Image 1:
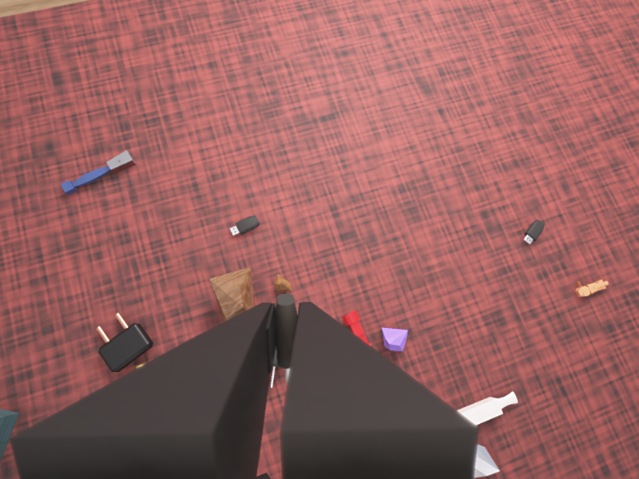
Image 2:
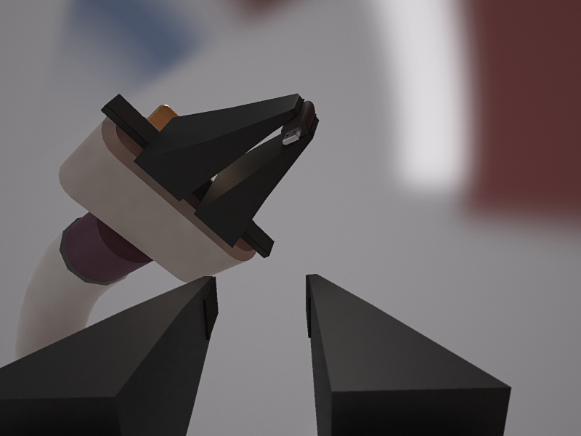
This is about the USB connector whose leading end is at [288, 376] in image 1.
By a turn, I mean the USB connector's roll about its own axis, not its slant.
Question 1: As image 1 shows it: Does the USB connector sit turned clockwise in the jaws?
No

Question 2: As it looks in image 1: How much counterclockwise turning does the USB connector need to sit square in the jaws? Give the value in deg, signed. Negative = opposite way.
-7
